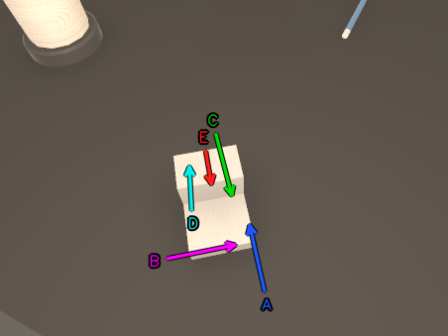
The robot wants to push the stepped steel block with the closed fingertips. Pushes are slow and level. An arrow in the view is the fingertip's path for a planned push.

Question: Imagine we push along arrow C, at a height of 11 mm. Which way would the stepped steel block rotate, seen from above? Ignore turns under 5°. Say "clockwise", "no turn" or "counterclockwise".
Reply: clockwise
